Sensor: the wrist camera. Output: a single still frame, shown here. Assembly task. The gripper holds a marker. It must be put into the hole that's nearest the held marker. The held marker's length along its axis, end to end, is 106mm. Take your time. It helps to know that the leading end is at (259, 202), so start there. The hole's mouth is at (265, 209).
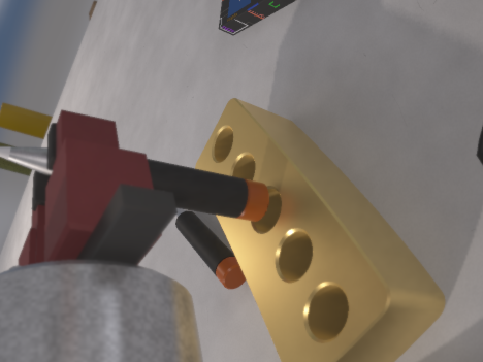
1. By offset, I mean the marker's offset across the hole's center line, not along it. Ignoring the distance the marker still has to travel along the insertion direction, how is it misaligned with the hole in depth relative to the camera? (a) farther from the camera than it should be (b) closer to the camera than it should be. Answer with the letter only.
a
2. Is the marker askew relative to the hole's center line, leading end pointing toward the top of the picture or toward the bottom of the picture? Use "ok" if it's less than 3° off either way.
Up
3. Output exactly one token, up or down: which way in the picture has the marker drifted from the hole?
up
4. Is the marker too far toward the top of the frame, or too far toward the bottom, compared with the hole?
Too far toward the top
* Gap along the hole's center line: 2.0 mm
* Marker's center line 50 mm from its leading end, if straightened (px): (149, 171)
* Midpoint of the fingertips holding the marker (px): (71, 156)
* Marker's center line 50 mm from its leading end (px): (143, 180)
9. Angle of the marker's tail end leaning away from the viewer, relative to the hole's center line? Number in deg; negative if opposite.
+5
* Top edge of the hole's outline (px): (271, 188)
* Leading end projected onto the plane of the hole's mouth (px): (263, 203)
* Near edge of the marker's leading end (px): (268, 204)
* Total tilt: 7°
